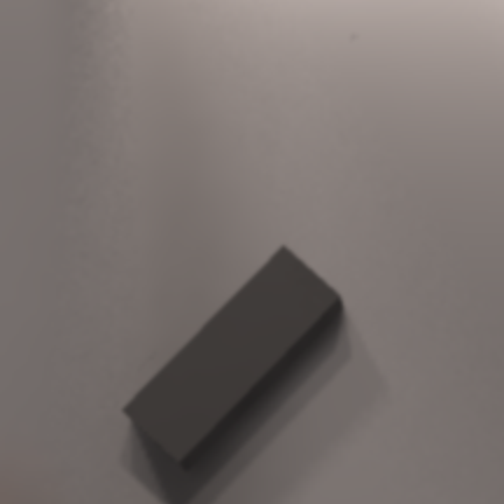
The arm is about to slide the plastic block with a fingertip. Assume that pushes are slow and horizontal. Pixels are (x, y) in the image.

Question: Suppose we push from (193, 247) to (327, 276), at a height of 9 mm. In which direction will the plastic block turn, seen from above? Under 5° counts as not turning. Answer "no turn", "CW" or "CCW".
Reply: CW
